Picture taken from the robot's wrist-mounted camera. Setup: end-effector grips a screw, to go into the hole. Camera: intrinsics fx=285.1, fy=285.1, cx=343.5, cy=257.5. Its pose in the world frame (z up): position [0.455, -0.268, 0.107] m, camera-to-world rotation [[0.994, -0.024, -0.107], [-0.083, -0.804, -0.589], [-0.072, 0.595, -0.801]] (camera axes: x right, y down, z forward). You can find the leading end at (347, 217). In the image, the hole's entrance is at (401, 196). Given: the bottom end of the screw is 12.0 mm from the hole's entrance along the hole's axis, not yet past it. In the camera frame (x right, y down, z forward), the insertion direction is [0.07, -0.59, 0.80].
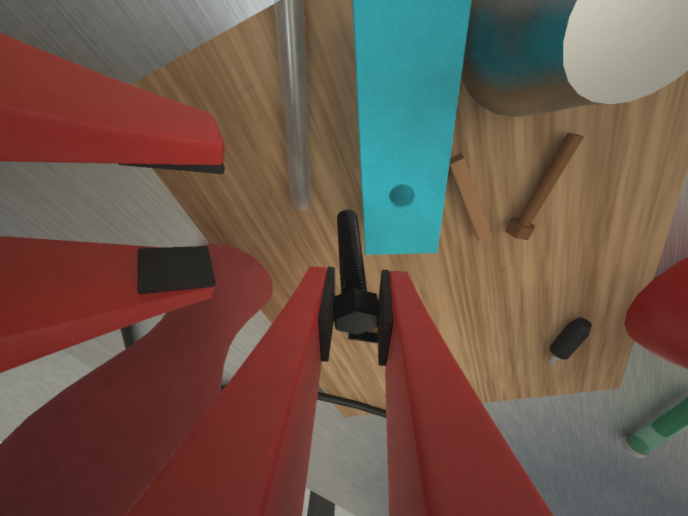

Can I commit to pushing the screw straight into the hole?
Not yet. Tilt the screw's rear end 6° left and 12° towards the camera, pivoting on its leading end. Move the screw 21.2 mm right and 1.5 mm towards the camera. Then guide it straight in.
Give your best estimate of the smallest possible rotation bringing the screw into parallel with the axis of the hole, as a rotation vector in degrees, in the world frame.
[-12, -6, 0]
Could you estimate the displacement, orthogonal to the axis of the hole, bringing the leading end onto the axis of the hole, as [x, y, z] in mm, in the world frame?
[21.2, 1.7, 0.0]
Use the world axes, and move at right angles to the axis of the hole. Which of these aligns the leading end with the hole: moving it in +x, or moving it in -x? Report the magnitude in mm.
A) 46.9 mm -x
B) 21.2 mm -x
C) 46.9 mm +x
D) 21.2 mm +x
D
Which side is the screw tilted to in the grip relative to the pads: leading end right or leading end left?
left
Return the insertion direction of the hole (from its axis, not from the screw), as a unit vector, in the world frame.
[0.00, 0.00, -1.00]
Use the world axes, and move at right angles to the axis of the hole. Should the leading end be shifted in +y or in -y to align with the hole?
+y
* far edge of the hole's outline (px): (400, 207)
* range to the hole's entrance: 11.9 cm
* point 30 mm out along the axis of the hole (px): (409, 236)
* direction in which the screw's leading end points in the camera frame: [-0.05, -0.74, 0.67]
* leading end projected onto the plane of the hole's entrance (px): (348, 203)
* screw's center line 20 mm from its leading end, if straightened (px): (343, 246)
